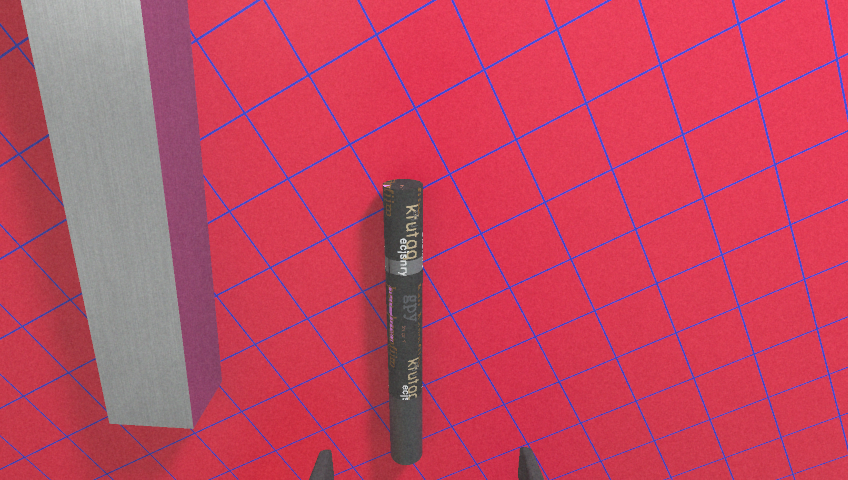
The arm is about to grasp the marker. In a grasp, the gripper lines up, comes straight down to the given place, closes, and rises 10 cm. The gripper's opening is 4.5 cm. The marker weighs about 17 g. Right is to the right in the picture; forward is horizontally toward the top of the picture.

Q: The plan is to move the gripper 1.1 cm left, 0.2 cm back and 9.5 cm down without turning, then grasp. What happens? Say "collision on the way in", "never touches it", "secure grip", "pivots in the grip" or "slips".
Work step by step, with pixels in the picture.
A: Open fingertips: (346, 288) and (451, 287)
Their height above the table: 0.9 cm
Way in: clear.
The fingers overlap it by 0.8 cm from their tips.
Width at the pads: 1.5 cm
Once gripped, the pads press on it about 5° from head-on.
Weight: about 17 g
Center of mass: (404, 335), 2.4 cm horizontally from the middle of where it's gripped
The pads can hold that.
Answer: secure grip
